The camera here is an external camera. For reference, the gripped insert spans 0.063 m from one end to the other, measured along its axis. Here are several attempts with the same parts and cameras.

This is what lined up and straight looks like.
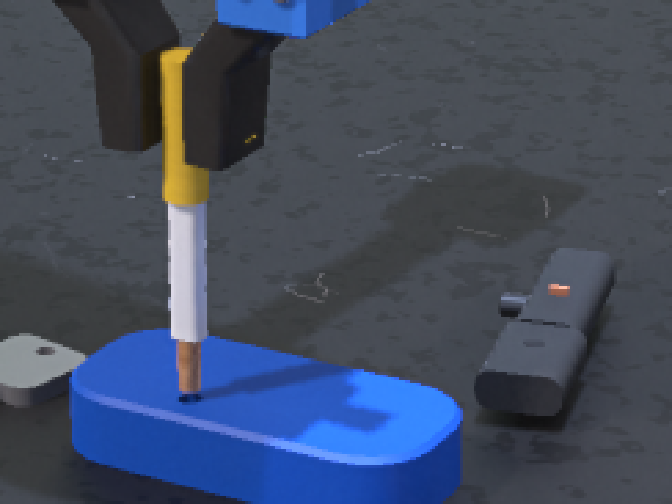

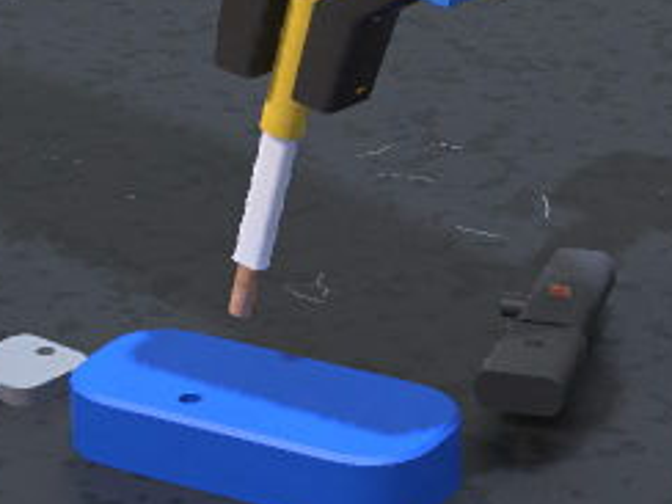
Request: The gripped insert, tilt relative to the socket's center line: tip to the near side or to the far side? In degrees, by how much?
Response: Far side, 2 degrees
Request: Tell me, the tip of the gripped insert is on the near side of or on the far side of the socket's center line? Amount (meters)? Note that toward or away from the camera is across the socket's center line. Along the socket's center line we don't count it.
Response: Far side, 0.0129 m

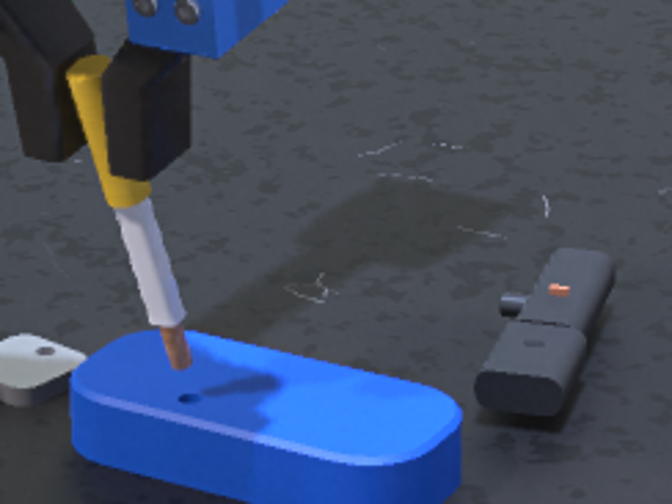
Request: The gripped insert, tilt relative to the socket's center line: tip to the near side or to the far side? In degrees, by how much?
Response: Far side, 10 degrees

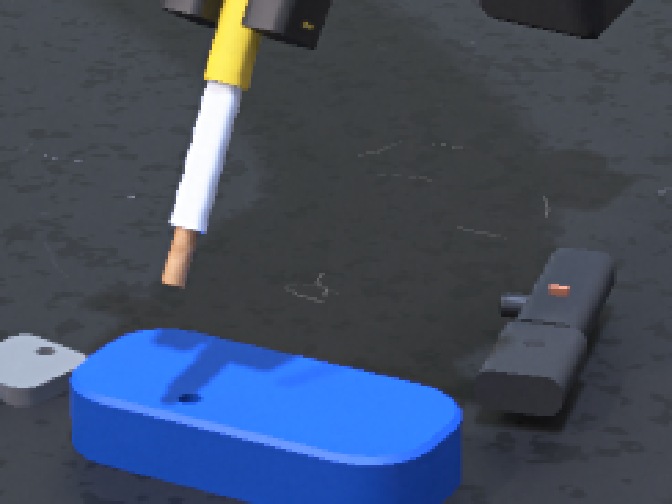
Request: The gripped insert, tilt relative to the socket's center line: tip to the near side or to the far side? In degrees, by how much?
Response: Near side, 24 degrees
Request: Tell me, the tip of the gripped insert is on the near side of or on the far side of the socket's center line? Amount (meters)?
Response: Near side, 0.0039 m

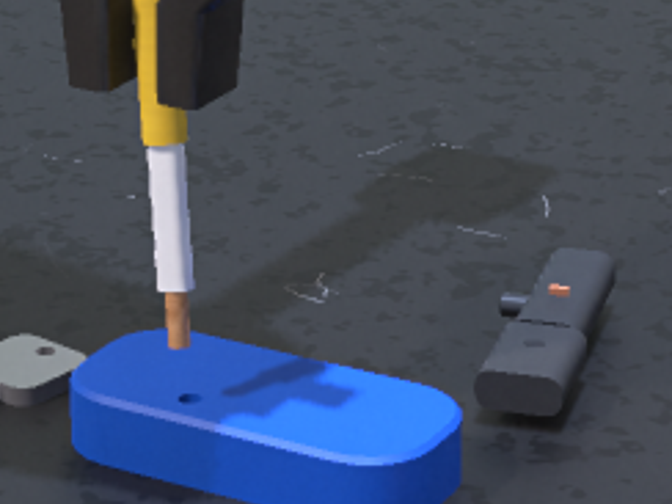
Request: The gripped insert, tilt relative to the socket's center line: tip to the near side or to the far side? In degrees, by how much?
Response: Near side, 12 degrees
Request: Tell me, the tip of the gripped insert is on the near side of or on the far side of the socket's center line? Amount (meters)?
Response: Near side, 0.0024 m

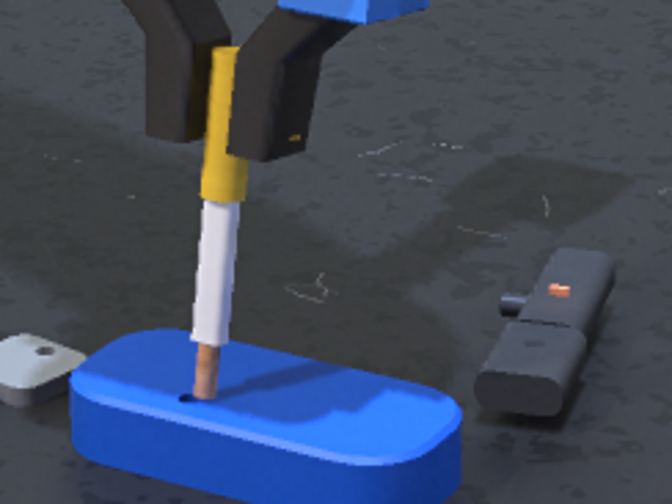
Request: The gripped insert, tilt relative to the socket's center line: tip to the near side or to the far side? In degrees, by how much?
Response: Near side, 8 degrees

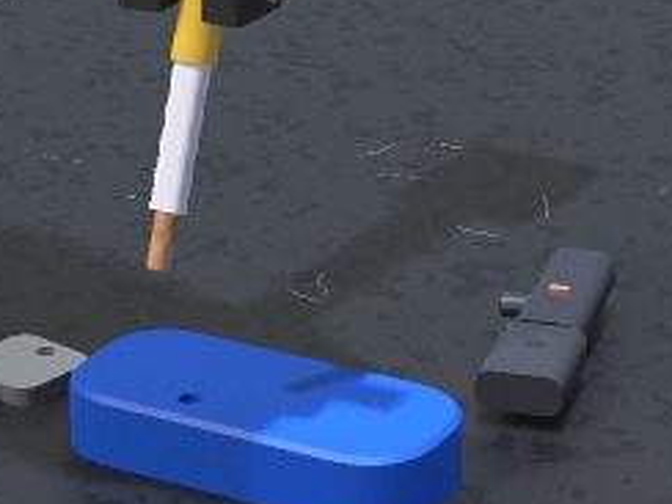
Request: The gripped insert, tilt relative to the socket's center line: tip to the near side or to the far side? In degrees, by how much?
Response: Near side, 17 degrees
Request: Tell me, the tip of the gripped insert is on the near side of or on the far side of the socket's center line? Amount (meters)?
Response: Near side, 0.0081 m

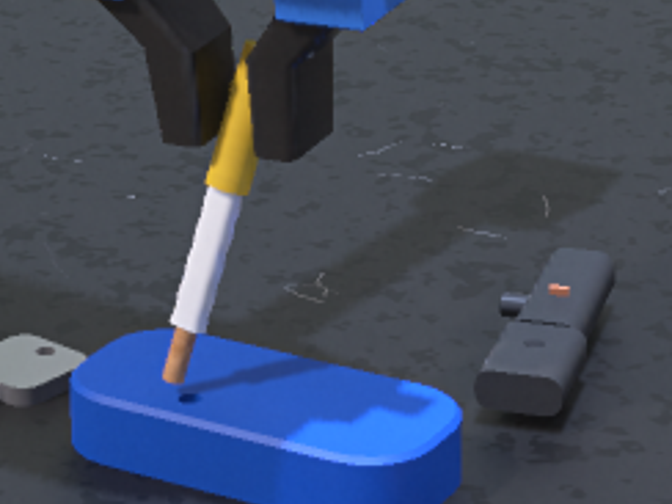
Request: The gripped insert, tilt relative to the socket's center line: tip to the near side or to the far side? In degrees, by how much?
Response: Near side, 9 degrees
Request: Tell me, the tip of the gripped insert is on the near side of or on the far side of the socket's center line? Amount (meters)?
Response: Far side, 0.0021 m
